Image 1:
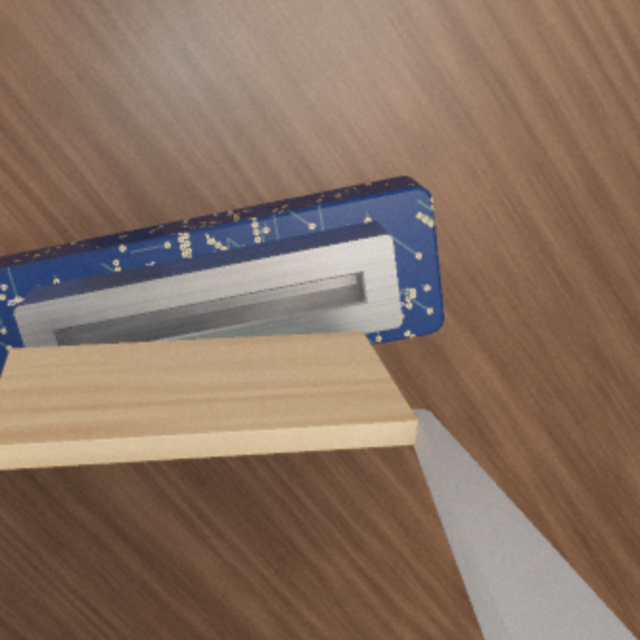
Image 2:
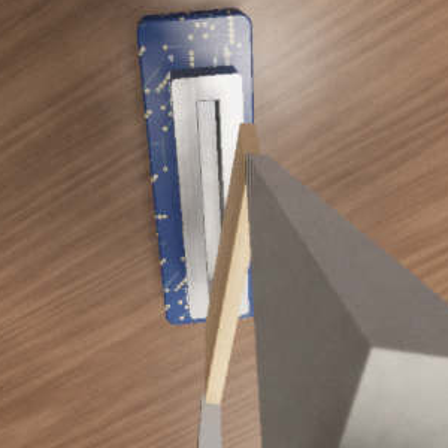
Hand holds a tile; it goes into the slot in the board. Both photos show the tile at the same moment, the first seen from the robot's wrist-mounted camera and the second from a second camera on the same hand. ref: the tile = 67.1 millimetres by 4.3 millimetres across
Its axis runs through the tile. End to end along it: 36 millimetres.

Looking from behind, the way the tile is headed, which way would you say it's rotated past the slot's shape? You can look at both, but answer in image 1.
Clockwise.
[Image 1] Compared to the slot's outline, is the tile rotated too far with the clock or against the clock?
with
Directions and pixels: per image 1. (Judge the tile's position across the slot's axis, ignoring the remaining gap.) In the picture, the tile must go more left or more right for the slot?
More right
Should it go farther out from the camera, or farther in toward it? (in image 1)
Farther out from the camera, 1.1 mm.
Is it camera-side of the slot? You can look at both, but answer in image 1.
Yes.
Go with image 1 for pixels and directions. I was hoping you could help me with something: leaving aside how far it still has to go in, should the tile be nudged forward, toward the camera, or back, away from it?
back
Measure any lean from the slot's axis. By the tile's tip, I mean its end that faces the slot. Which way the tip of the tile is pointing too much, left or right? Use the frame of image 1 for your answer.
It points too much to the left.
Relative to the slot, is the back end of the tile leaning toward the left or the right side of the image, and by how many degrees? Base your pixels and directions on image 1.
Toward the right side, 7 degrees
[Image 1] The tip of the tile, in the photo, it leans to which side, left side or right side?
left
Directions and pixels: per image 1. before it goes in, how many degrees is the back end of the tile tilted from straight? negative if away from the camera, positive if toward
-3°
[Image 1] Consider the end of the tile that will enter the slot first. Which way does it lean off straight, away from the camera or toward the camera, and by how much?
Toward the camera, 3°
